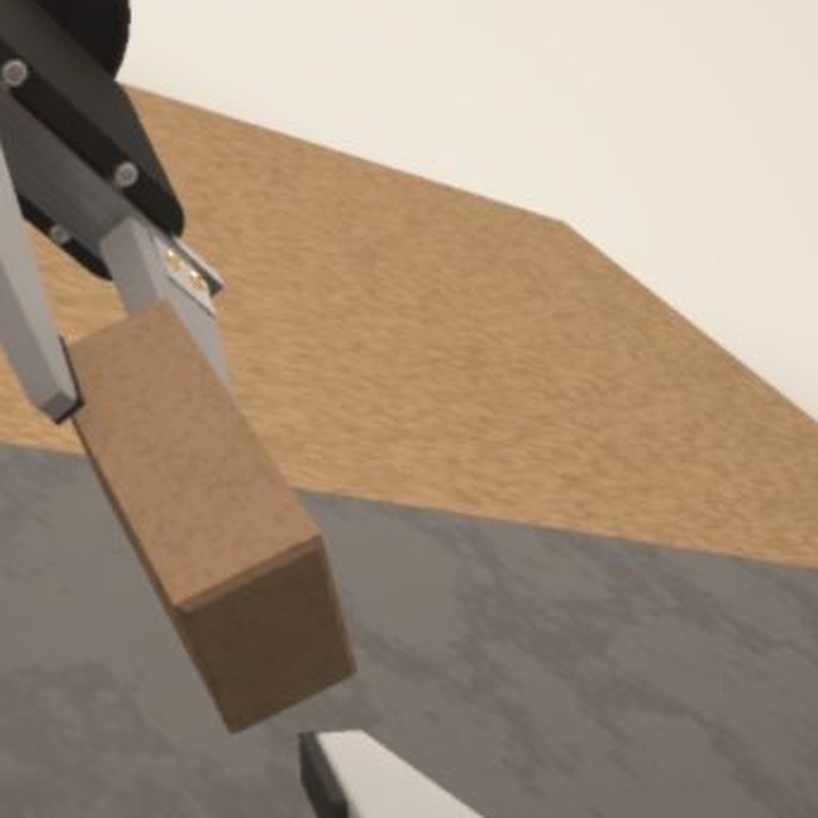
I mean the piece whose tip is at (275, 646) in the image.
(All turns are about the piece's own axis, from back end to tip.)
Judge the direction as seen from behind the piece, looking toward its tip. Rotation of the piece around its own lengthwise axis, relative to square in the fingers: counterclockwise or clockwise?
Counterclockwise

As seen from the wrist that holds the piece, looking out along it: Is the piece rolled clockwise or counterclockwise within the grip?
Counterclockwise

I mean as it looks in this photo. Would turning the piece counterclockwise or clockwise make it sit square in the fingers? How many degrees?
Counterclockwise, 24 degrees

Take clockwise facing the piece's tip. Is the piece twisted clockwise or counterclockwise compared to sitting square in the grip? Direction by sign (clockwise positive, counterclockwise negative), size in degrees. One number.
24
